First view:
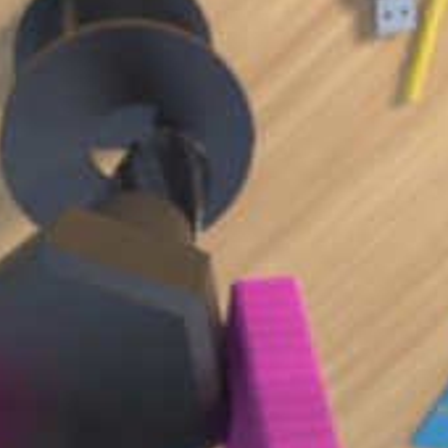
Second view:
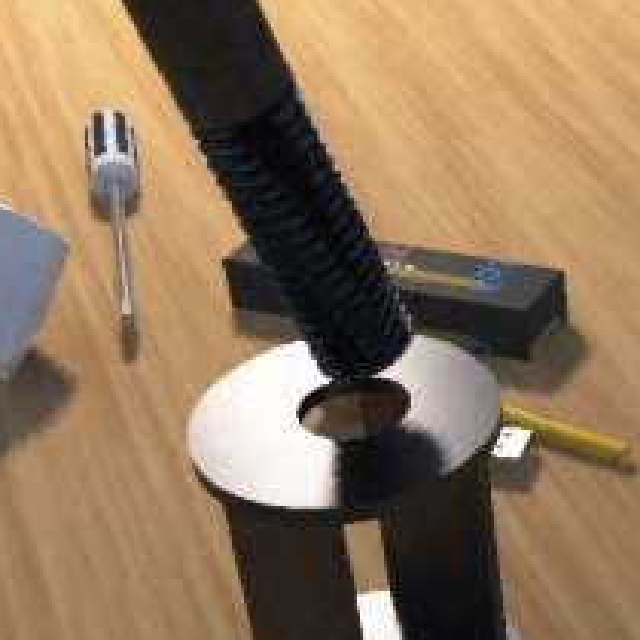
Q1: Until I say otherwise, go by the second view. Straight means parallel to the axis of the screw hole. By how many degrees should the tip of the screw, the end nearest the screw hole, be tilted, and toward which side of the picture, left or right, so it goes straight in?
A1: 15° to the left
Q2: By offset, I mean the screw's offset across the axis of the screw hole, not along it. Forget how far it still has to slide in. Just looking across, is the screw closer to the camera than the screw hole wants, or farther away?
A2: farther away
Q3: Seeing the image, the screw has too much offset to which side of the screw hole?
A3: The right
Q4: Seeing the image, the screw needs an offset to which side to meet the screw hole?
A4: The left
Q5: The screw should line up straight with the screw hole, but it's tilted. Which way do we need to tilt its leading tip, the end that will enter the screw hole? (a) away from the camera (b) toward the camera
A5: b
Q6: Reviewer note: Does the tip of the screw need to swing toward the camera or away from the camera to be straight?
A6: The tip needs to swing 3° toward the camera.
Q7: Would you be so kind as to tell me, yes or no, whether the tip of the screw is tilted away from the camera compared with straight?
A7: Yes
